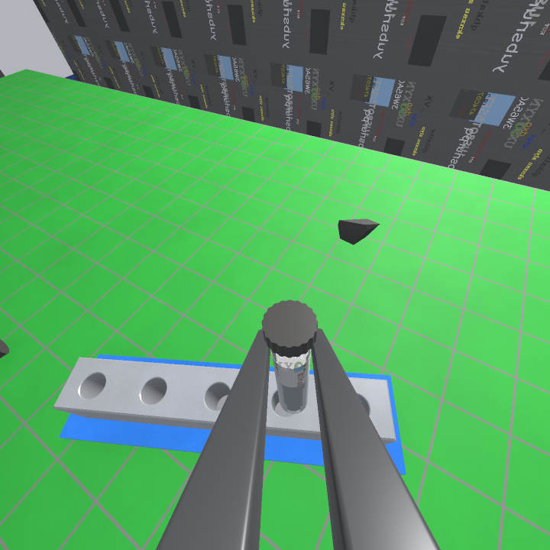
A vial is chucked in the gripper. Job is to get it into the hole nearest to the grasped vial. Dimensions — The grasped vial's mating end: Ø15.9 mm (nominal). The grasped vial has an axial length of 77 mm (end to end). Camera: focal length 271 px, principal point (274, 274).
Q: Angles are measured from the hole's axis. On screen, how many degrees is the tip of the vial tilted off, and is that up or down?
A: 7°, down
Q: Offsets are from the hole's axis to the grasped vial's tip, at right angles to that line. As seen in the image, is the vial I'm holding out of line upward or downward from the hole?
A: downward
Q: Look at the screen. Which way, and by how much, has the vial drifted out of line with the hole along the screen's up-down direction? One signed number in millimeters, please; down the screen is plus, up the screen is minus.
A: +2.8 mm
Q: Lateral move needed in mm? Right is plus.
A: -5.4 mm
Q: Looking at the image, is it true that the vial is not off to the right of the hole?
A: No
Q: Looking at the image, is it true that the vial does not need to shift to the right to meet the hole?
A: Yes
